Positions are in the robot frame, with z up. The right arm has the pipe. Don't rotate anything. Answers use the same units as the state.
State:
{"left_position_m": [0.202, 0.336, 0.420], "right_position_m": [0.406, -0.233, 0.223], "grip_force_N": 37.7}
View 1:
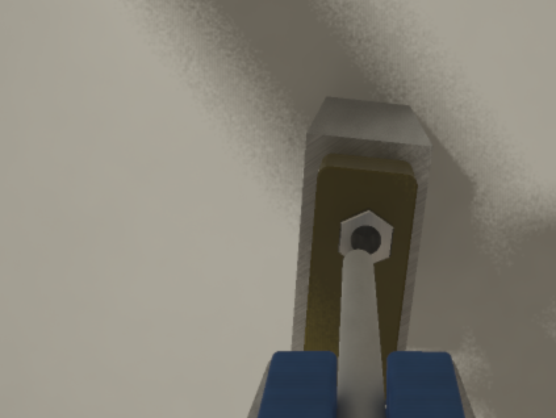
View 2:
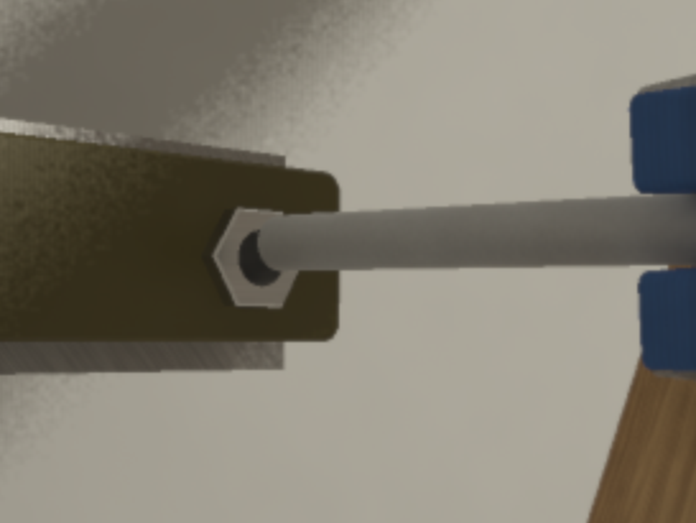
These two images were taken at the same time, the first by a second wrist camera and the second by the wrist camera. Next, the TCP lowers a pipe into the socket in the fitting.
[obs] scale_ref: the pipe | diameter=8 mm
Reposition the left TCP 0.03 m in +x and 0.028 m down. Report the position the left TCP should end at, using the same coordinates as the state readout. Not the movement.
[0.232, 0.336, 0.392]
